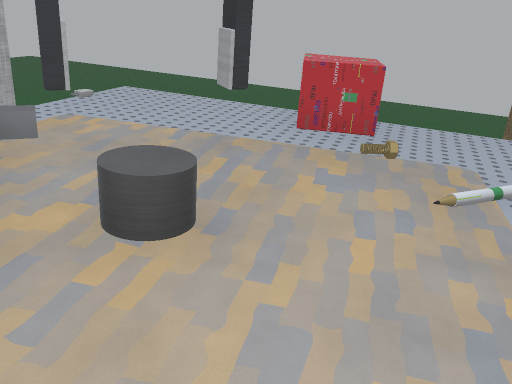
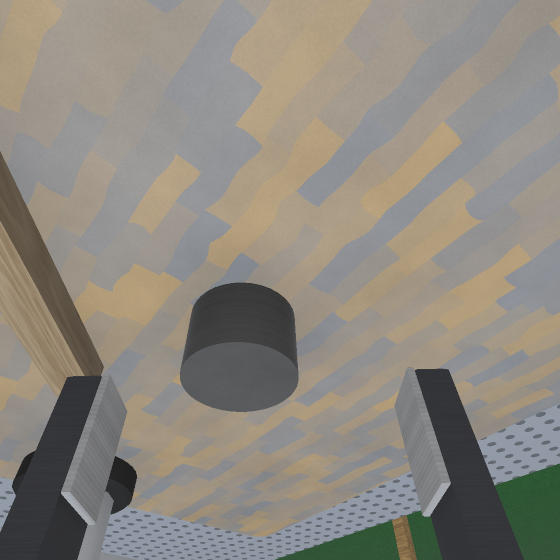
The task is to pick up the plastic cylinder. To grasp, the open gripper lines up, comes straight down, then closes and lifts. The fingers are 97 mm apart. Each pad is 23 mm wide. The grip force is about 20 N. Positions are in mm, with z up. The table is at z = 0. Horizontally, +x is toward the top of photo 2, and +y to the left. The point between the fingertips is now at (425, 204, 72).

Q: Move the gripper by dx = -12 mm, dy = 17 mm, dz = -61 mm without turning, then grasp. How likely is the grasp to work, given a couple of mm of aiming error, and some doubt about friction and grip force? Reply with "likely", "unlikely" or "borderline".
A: unlikely

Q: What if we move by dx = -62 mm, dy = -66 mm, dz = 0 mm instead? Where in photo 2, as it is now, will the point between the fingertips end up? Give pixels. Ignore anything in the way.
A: (411, 466)

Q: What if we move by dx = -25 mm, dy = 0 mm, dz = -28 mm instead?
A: (263, 367)

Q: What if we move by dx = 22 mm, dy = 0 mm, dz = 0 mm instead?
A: (258, 349)
